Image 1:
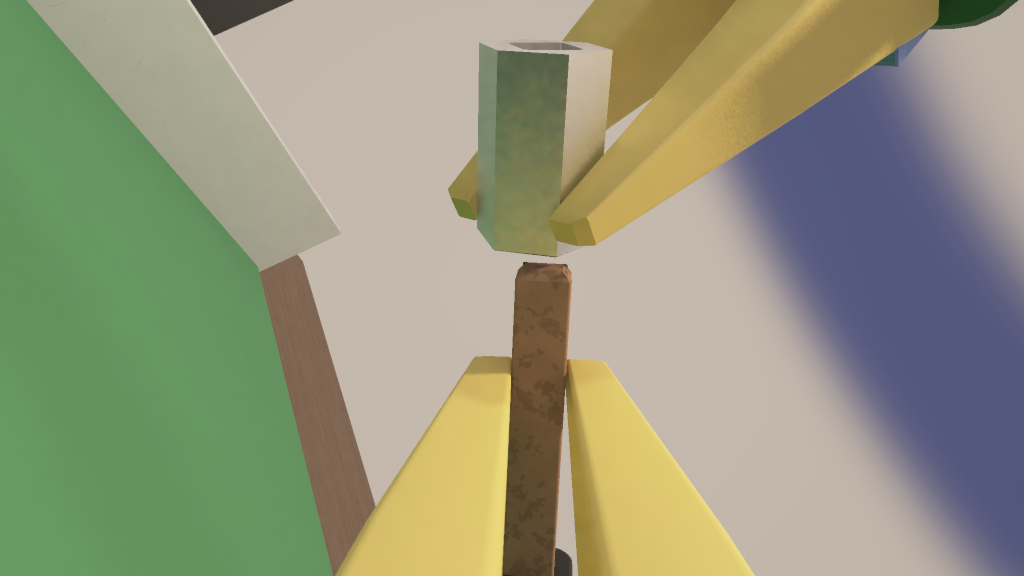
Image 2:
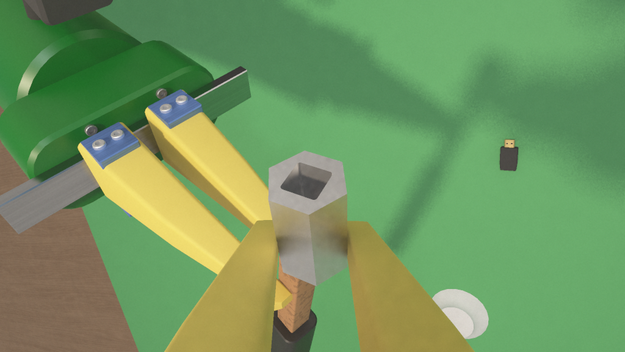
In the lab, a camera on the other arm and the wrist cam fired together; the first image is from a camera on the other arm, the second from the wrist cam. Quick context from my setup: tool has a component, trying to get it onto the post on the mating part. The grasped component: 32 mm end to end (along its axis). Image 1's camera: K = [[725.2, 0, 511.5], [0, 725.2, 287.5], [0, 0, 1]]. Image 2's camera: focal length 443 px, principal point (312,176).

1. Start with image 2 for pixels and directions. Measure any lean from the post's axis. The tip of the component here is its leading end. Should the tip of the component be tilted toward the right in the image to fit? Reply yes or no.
no
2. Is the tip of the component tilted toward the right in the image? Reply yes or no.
yes
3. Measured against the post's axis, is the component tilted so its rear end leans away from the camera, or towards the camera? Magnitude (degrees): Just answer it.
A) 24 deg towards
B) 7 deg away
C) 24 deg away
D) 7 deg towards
B
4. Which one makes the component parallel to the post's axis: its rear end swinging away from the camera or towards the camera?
towards
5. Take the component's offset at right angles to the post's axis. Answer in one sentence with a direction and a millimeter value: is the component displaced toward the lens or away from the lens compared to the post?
It is displaced 1.1 mm toward the lens.
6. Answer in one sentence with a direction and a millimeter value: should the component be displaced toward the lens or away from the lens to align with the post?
It should be displaced 1.1 mm away from the lens.
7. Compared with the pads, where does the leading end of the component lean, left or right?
right
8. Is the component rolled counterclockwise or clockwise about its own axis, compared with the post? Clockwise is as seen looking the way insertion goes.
counterclockwise
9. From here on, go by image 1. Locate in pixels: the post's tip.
(544,266)
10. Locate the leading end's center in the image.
(535,235)
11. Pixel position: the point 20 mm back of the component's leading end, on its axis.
(541,122)
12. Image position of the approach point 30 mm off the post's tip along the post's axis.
(554,86)
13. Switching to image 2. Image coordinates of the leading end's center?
(314,254)
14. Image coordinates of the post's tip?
(299,255)
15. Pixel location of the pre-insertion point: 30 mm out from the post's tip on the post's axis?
(305,203)
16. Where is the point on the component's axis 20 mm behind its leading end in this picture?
(309,211)
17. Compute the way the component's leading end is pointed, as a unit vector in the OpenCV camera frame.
[0.06, 0.69, 0.72]
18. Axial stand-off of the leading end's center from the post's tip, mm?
4.7 mm
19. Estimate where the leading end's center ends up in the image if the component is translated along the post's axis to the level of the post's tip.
(313,261)
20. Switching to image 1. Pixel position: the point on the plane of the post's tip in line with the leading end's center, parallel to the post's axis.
(534,261)
